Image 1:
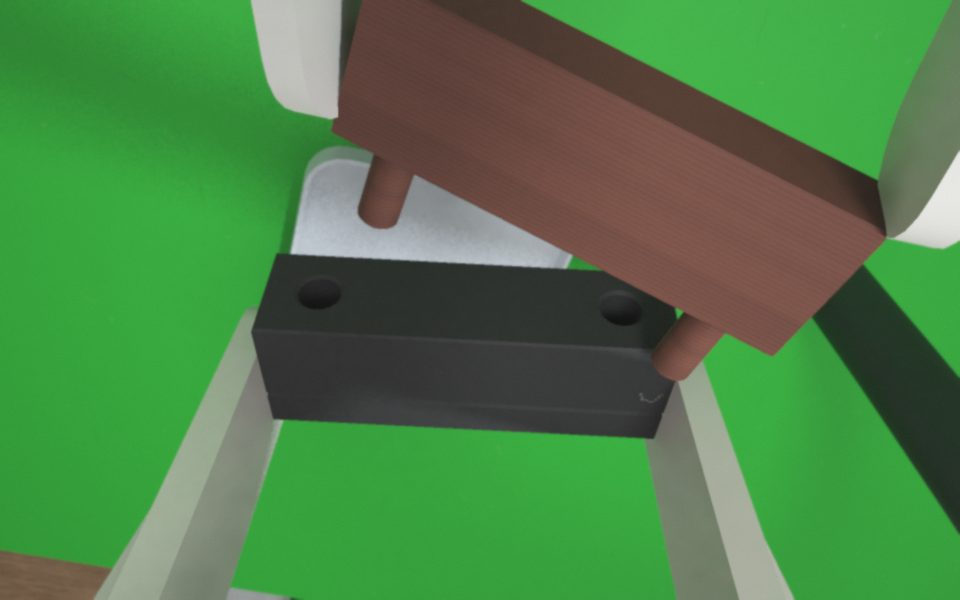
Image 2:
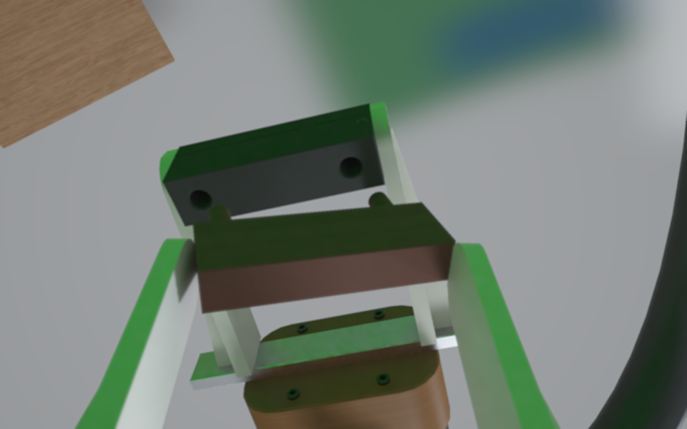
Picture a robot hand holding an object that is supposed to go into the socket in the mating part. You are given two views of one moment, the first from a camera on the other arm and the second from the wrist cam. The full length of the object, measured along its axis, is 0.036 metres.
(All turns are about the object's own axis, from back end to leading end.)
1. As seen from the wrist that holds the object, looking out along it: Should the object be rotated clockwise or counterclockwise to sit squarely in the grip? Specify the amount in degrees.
2° counterclockwise
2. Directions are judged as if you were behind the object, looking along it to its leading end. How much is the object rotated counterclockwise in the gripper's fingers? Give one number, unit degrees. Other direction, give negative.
-2
